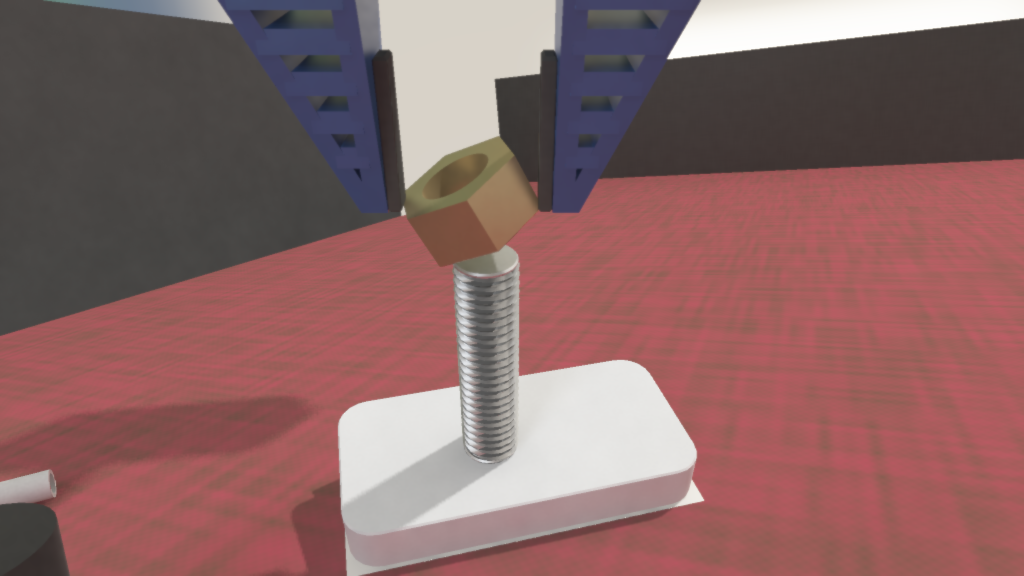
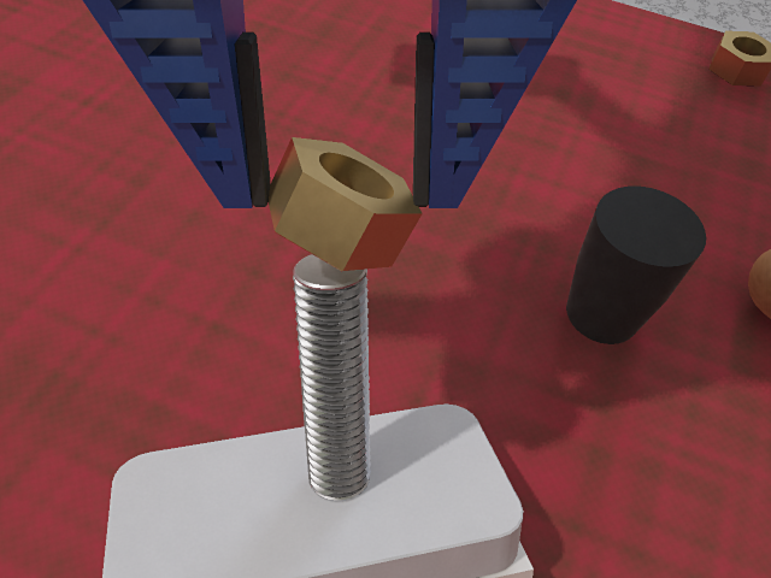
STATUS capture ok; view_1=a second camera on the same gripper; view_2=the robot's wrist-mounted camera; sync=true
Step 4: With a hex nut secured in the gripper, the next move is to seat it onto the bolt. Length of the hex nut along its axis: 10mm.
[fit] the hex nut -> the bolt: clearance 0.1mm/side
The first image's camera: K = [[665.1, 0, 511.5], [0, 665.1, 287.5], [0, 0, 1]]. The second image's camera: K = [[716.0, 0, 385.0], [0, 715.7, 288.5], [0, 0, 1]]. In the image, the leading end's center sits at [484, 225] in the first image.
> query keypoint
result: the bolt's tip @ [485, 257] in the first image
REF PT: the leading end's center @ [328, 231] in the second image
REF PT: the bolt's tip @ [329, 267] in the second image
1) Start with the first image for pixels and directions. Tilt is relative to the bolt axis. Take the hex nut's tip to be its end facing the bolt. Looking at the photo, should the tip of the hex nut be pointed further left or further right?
It should be pointed further left.
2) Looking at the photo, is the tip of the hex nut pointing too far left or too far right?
It's pointing too far right.
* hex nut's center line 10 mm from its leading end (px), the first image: [455, 176]
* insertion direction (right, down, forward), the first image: [0.00, 0.83, 0.56]
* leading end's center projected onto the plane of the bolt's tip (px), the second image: [329, 267]
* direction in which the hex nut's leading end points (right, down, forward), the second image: [-0.45, 0.77, 0.45]
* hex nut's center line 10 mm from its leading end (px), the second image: [356, 176]
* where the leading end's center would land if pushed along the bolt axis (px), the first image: [485, 257]
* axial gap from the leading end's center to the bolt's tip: 6.4 mm
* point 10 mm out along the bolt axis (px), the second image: [327, 209]
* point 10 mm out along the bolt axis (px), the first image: [484, 205]
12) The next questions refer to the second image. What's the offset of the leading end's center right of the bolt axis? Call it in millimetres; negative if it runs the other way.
0.0
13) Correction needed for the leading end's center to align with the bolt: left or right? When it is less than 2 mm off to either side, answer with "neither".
neither
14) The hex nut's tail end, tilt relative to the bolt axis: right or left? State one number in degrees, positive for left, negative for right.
-27
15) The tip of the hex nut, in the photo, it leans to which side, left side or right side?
left
